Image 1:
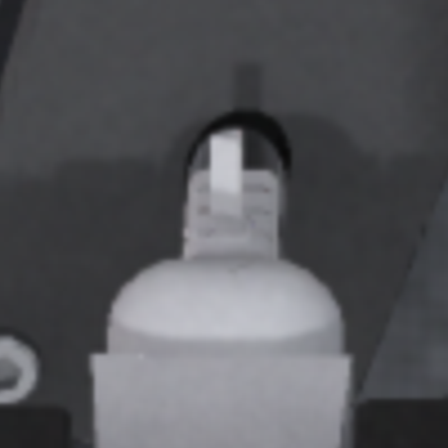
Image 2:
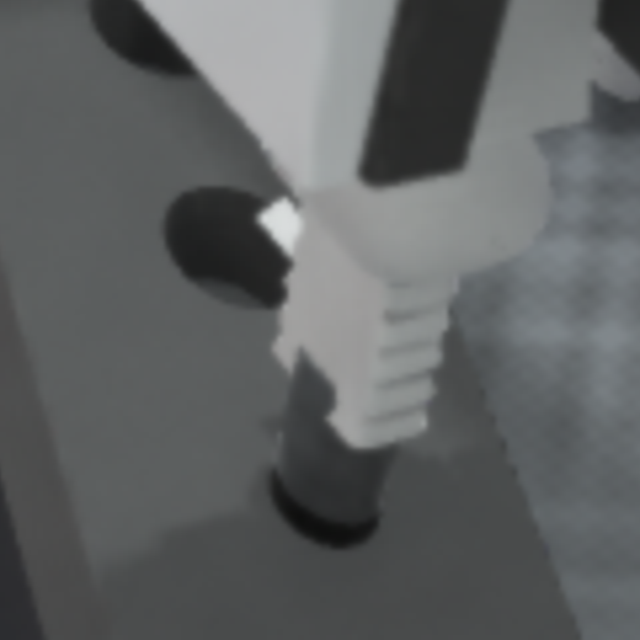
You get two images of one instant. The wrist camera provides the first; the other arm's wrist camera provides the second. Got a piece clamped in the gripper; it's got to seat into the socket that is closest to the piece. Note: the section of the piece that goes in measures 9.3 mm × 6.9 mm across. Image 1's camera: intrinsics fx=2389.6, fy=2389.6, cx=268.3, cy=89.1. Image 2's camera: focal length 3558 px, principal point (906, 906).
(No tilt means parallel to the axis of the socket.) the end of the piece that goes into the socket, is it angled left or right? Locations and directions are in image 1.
right

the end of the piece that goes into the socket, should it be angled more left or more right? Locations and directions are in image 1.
left

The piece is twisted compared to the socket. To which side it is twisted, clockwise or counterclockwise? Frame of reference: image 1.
Counterclockwise

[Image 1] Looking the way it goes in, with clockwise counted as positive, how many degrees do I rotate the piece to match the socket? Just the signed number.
+18.3

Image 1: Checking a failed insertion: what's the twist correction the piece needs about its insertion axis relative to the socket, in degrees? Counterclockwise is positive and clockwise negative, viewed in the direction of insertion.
-18.3°
